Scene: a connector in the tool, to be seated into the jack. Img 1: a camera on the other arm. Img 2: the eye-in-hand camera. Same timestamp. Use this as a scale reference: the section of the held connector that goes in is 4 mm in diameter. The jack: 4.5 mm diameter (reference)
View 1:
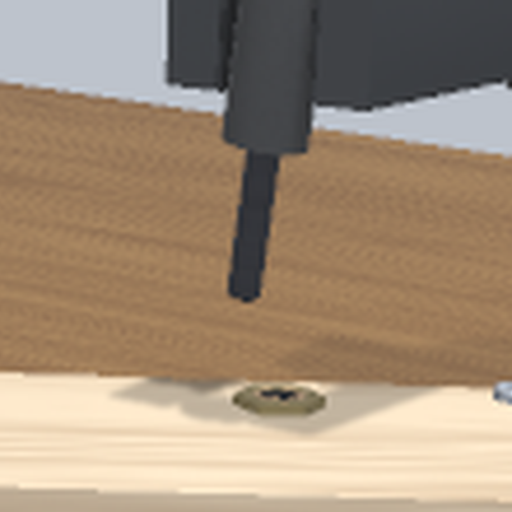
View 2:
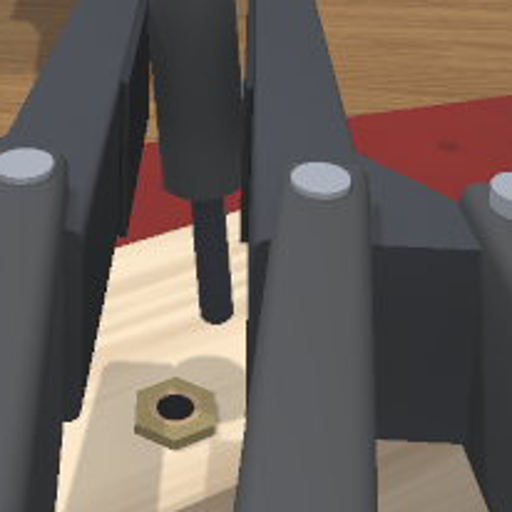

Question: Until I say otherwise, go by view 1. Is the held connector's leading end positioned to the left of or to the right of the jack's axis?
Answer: Left
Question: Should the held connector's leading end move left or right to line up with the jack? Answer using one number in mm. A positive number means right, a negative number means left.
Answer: 5
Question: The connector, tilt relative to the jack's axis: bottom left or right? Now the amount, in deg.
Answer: 5° left
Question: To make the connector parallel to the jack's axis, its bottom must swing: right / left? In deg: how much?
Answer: 5° right
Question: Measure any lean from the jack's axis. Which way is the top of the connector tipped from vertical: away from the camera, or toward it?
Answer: toward
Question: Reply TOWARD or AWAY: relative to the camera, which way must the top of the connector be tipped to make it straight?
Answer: AWAY
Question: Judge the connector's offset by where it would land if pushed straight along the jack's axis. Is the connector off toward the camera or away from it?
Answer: away
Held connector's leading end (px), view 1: (243, 298)
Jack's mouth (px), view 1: (280, 394)
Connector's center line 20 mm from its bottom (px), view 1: (267, 126)
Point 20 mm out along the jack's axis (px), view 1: (288, 223)
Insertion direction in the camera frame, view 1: [-0.04, 0.93, 0.38]
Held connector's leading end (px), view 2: (217, 317)
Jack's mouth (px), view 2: (175, 407)
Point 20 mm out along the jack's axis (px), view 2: (179, 254)
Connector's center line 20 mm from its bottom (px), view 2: (204, 161)
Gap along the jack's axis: 11 mm
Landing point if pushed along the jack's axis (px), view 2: (214, 399)
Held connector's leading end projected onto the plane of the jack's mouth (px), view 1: (238, 391)
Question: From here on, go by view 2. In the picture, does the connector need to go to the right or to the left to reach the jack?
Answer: It needs to go to the left.
